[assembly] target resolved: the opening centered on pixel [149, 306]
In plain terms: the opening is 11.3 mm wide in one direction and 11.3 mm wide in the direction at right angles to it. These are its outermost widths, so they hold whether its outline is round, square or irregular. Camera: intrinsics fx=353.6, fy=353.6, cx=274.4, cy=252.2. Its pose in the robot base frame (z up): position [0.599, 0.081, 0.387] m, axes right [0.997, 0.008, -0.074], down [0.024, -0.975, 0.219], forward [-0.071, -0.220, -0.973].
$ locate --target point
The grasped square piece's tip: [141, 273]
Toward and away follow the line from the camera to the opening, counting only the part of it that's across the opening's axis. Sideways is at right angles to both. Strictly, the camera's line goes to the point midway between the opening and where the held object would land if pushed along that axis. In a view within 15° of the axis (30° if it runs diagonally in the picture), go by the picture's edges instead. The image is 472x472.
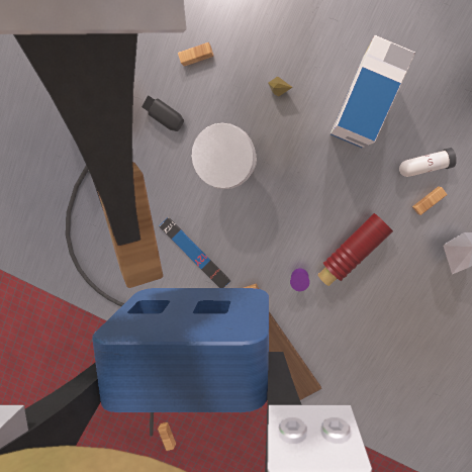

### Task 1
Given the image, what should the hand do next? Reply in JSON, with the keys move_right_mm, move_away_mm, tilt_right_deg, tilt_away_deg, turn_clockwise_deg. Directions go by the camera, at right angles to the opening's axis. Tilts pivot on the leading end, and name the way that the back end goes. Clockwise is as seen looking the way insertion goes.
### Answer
{"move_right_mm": 1.4, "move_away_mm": 7.3, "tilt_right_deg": 6, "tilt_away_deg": 20, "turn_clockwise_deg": 31}
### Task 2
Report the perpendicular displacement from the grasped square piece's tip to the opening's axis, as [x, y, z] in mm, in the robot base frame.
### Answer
[-1.9, 0.2, -7.2]
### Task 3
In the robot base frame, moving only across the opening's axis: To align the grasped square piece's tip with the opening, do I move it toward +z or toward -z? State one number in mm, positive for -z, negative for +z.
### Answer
7
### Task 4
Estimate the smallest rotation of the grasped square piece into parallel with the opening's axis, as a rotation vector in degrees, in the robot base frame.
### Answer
[-21, 0, 3]
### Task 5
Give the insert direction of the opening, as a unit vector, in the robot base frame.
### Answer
[0.00, -1.00, -0.03]
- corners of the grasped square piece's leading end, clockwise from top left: [119, 268], [154, 258], [164, 277], [127, 289]
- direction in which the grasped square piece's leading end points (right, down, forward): [-0.03, 0.81, 0.58]
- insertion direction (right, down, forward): [-0.01, 0.97, 0.25]
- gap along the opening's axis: 14 mm
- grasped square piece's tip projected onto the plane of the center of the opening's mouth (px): [145, 316]
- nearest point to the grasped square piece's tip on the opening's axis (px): [145, 266]
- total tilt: 21°
